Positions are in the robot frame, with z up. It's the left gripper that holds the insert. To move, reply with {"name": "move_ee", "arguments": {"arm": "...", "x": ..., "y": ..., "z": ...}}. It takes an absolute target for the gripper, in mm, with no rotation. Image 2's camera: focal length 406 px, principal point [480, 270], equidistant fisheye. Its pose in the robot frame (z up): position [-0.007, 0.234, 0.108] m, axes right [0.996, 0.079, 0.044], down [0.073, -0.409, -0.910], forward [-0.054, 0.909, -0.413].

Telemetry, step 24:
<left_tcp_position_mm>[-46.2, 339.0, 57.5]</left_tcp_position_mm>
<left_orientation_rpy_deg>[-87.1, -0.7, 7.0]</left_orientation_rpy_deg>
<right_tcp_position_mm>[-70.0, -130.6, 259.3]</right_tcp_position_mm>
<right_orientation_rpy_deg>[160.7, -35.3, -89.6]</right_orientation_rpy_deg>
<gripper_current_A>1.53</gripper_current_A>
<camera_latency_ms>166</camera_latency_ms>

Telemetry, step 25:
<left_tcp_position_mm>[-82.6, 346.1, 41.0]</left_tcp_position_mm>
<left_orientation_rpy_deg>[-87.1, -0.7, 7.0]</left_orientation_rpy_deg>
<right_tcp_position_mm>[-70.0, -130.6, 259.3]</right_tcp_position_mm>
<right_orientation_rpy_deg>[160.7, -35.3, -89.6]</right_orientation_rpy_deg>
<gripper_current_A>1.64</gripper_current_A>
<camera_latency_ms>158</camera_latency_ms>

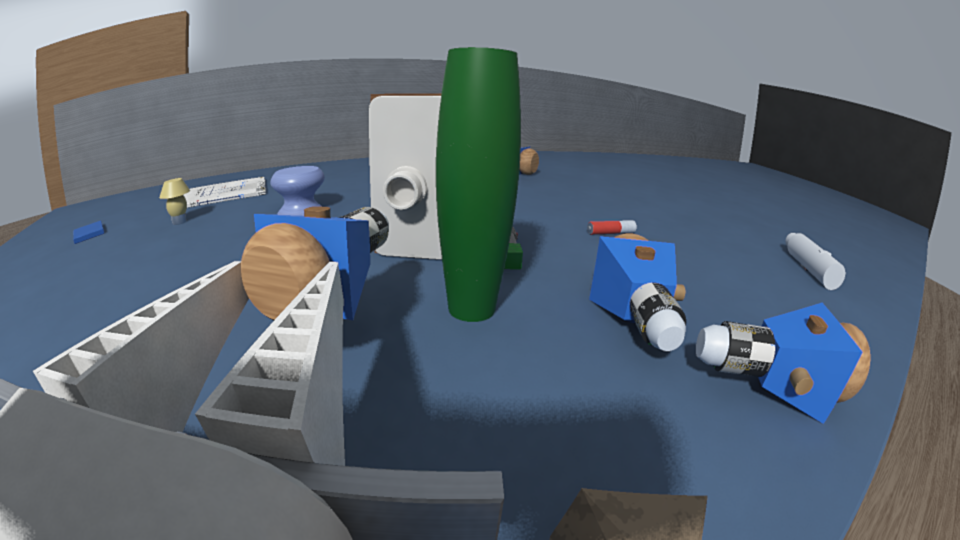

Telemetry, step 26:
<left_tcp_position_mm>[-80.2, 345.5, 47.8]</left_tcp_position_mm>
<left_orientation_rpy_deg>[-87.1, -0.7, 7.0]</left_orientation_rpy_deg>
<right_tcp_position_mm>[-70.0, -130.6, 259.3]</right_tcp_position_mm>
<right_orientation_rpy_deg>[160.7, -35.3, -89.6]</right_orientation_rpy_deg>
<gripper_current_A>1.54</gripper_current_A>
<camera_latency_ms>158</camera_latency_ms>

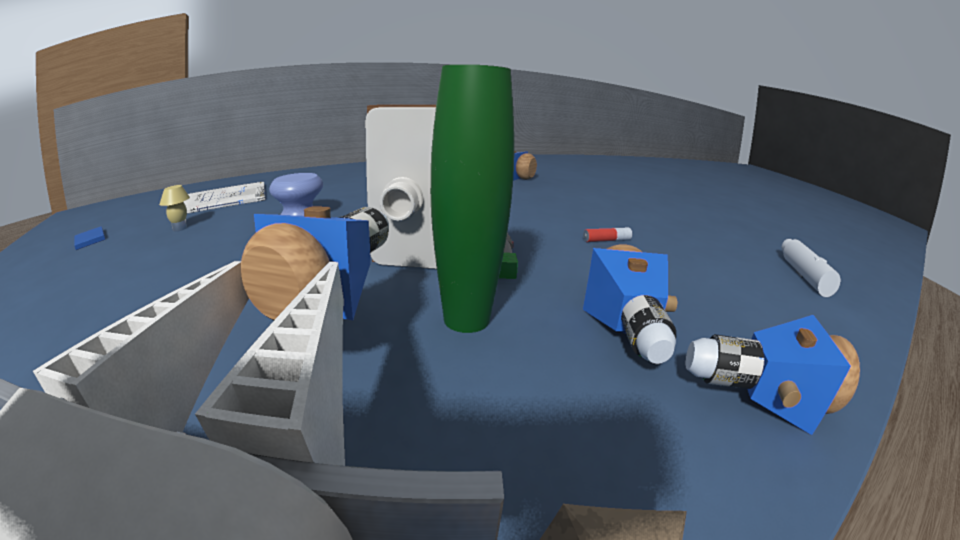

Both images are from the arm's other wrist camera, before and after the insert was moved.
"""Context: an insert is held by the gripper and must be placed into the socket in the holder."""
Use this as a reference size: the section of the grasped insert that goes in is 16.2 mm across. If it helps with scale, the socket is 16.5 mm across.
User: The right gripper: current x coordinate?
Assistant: -70.0 mm
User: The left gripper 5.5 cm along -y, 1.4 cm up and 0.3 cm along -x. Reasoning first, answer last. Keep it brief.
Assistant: Now at [-80.2, 345.5, 47.8]
Move by [-3.0, -55.0, 14.0]
x: -80.2 - 3.0 = -83.2
y: 345.5 - 55.0 = 290.5
z: 47.8 + 14.0 = 61.8
So: {"name": "move_ee", "arguments": {"arm": "left", "x": -83.2, "y": 290.5, "z": 61.8}}
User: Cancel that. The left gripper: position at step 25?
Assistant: [-82.6, 346.1, 41.0]
